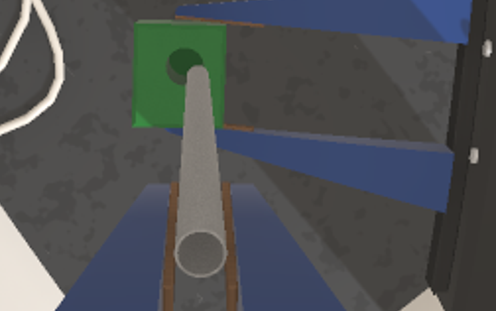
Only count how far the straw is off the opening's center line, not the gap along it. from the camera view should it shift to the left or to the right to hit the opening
to the left
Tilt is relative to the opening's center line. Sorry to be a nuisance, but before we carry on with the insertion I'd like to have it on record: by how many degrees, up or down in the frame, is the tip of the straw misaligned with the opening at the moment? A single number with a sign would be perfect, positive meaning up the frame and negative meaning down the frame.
+2°
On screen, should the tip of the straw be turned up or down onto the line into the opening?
down
